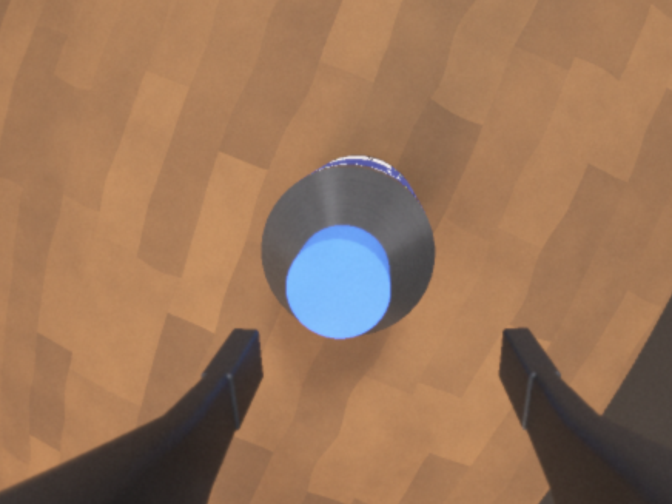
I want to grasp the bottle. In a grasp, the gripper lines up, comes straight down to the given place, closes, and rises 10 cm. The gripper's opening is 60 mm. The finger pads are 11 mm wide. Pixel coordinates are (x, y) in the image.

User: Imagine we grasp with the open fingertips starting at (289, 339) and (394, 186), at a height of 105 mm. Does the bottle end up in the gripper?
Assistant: Yes.
